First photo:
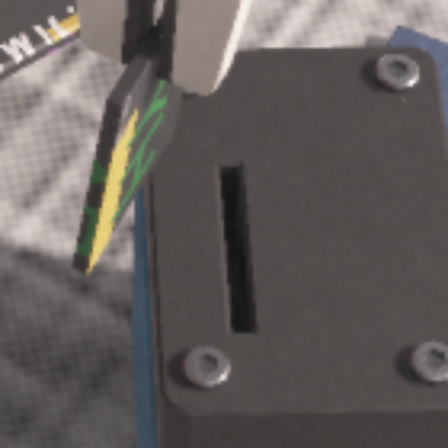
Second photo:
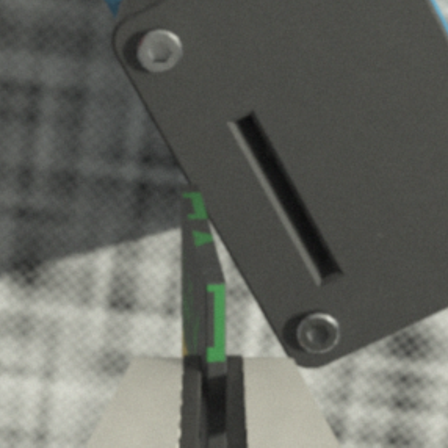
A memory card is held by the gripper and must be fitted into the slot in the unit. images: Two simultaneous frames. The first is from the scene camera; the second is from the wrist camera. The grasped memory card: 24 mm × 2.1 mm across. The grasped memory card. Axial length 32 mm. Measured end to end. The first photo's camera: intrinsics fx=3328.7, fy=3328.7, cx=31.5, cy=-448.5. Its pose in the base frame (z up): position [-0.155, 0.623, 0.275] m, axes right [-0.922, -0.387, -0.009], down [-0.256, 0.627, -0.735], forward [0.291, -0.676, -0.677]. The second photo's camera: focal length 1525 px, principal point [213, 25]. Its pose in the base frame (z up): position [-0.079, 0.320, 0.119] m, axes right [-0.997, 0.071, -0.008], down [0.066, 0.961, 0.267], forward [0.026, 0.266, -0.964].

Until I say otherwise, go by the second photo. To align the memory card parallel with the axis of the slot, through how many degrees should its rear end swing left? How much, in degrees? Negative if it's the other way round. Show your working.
Leading end at [189, 277]
30 mm back along its center line: [214, 385]
If it were straight, that would be at [182, 401]
The difference has a component of 31.9 px right
At about 9.69 px/mm, that's 31.9 / 9.69 = 3.3 mm
Its rear end leans asin(3.3 / 30) = 6° that way, so its leading end points left
=> 6
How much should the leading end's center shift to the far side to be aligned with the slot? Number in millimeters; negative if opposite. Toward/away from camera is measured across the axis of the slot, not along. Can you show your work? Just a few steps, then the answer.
The second photo: leading end at [189, 277], slot at [286, 199]
The first photo: leading end at [123, 200], slot at [235, 245]
Let g be the gap along the axis, d the offset away from the second photo's camera, and s the offset to the right in the second photo
s ≈ -12.3 mm
In the second photo it looks 8.2 mm out along the axis: 0.38 g + 0.92 d + 0.08 s = 8.2
In the first photo it looks 4.3 mm out along the axis: 0.58 g - 0.76 d - 0.28 s = 4.3
Solving: g = 9.4 mm, d = 6.1 mm
=> -6.1
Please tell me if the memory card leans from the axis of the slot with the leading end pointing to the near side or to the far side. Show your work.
If it were straight, the memory card would be seen about 25° from end-on
It's seen about 22° from end-on
Its rear end leans 25 - 22 = 3° to the near side, so its leading end points to the far side
=> Far side
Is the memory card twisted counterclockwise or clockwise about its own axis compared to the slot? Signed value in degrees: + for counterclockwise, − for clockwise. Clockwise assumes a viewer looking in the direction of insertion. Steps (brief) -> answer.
Across its leading end, its midline runs from [180, 277] to [198, 277]
Matched to the slot, that would run from [181, 281] to [196, 273]
So it's rolled about 28° clockwise
=> -28
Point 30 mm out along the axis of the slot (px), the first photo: [243, 90]
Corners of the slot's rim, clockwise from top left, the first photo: [219, 164], [238, 163], [252, 329], [231, 330]
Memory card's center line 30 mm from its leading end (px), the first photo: [157, 41]
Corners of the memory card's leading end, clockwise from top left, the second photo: [180, 183], [197, 183], [198, 368], [181, 369]
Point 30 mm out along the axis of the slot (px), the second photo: [297, 304]
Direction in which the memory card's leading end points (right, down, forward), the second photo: [-0.10, -0.21, 0.97]
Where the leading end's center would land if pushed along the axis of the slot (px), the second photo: [191, 246]
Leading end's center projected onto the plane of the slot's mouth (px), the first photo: [122, 247]
